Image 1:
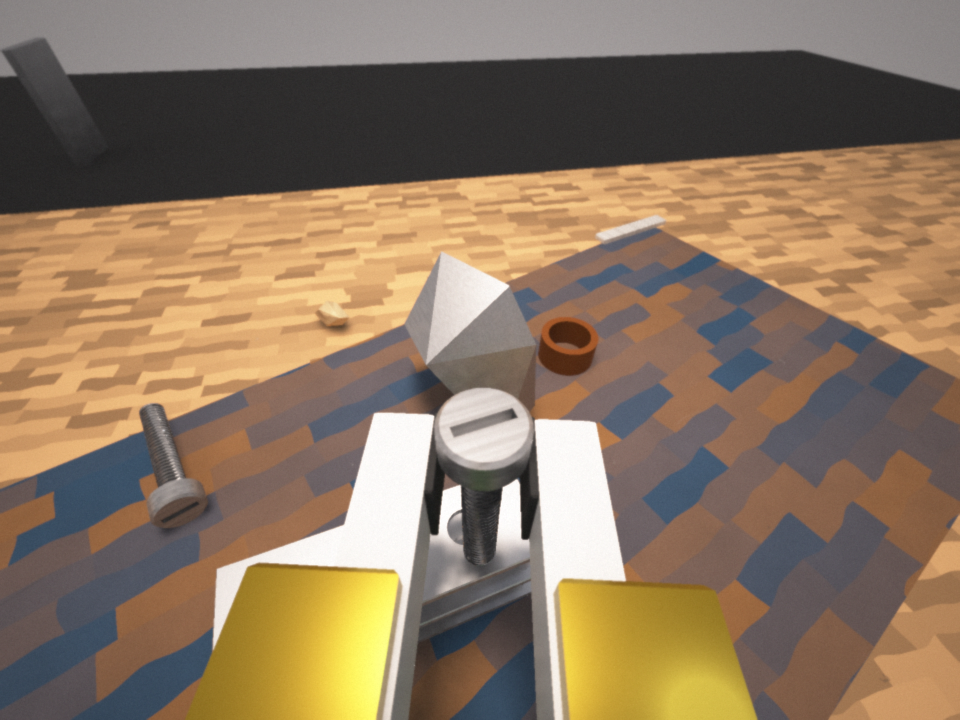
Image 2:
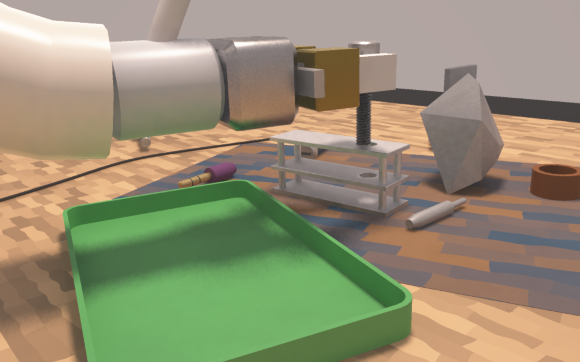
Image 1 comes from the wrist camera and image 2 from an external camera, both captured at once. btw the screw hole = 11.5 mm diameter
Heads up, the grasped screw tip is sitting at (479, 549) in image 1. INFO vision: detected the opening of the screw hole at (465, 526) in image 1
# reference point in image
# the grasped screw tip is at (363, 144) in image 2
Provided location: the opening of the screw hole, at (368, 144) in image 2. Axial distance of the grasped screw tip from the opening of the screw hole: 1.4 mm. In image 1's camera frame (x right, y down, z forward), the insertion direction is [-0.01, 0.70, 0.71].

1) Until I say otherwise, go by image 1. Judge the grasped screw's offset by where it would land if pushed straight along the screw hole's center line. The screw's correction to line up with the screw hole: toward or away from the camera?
Away
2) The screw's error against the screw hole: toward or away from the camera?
Toward
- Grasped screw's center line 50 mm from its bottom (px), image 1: (482, 459)
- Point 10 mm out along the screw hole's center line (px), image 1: (464, 512)
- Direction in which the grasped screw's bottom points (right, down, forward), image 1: [-0.01, 0.70, 0.71]
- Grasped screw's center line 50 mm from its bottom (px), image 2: (363, 64)
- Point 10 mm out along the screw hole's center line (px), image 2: (368, 128)
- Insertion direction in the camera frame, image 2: [0.04, 0.96, 0.29]
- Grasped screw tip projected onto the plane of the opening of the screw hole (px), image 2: (363, 146)
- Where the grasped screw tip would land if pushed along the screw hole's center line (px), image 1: (479, 551)
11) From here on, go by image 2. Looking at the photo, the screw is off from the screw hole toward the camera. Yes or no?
Yes
